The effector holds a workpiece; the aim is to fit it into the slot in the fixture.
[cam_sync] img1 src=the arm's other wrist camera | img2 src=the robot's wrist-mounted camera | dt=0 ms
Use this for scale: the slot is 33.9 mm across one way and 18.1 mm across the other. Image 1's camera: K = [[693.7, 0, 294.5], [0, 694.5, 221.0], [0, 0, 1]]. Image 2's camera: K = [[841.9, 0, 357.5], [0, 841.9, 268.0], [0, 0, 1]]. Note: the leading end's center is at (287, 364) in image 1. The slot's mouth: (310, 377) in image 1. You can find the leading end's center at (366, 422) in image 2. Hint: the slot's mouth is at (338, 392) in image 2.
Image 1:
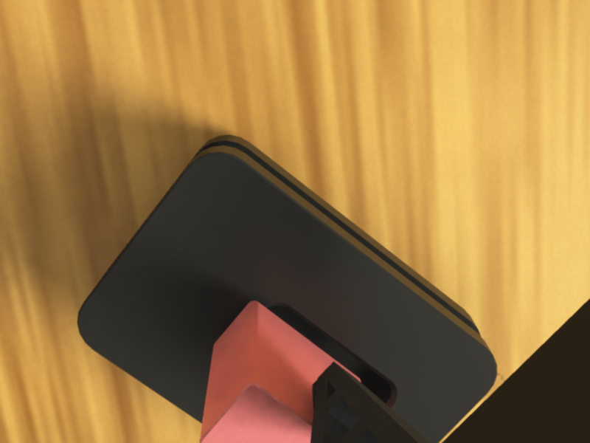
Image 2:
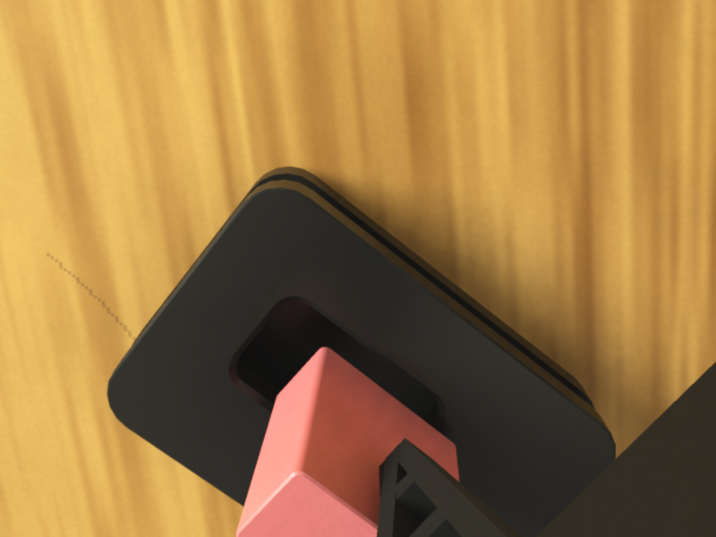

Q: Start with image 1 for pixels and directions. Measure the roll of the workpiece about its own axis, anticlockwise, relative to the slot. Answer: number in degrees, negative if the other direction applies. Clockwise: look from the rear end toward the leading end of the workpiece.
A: -1
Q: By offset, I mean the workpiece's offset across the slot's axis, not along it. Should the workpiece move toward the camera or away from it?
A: away
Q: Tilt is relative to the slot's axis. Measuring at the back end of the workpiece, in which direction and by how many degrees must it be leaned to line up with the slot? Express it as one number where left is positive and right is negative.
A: +3°
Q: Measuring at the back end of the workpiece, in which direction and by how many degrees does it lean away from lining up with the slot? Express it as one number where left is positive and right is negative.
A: -3°
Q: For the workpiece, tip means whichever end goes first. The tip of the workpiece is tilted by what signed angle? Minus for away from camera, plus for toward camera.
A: -3°
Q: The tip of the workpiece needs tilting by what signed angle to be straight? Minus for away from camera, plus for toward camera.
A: +3°
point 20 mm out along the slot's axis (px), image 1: (313, 432)
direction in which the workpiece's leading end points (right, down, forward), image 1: [-0.05, -0.23, 0.97]
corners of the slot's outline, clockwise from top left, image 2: (291, 294), (448, 410), (382, 483), (226, 373)
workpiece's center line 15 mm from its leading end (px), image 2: (362, 473)
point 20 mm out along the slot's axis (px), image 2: (335, 450)
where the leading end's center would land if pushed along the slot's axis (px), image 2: (366, 416)
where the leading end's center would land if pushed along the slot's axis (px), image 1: (287, 358)
